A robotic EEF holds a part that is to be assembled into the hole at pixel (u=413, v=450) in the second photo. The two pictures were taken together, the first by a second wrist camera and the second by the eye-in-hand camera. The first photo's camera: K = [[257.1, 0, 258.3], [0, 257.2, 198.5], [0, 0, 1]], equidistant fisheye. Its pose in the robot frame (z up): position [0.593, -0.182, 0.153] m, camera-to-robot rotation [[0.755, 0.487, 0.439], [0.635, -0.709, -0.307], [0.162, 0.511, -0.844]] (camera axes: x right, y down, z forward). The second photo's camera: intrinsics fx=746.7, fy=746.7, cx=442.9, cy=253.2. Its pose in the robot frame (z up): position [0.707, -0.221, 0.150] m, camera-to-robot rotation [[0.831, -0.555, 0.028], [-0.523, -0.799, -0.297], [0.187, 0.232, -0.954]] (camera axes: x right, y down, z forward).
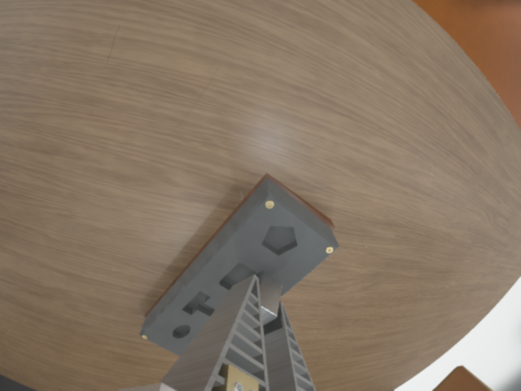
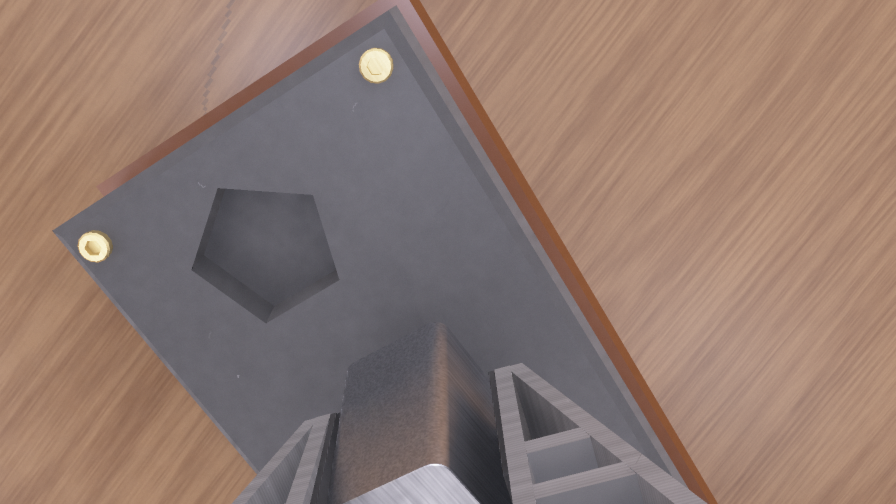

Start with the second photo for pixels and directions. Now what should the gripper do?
Tilt the part's tail end 11° to the near side, pivoting on its leading end. Move the part 4 mm left and 15 mm to the far side. Then push it straight in.

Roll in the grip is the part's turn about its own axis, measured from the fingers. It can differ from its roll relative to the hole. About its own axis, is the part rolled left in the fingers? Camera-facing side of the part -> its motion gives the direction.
Yes

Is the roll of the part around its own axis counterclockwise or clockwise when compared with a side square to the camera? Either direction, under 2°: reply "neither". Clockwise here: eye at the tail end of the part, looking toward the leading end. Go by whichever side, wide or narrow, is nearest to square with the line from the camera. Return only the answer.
Counterclockwise

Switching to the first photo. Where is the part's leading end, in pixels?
[261, 285]

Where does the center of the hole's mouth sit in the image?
[238, 279]

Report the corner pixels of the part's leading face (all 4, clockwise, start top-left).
[240, 287], [262, 269], [283, 283], [260, 300]

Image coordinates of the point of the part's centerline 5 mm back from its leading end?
[260, 291]

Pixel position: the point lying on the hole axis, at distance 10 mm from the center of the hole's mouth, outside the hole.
[238, 289]

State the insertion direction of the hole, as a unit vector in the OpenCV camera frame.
[0.00, -0.40, 0.92]

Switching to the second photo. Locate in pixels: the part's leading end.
[435, 396]

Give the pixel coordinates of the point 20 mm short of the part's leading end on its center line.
[435, 497]

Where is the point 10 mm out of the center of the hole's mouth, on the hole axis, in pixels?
[411, 487]

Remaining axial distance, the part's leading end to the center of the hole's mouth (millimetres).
7 mm

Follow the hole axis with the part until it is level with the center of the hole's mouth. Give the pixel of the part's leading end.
[435, 373]

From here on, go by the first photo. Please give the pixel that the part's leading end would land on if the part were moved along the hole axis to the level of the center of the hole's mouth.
[261, 278]
